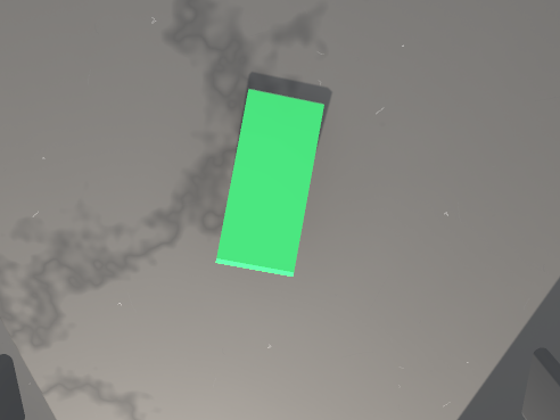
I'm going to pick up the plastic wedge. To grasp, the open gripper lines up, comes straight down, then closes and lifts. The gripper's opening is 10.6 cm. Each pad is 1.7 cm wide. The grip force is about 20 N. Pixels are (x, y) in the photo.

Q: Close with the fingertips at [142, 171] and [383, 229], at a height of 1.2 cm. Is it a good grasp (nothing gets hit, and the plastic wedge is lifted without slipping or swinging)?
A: Yes.
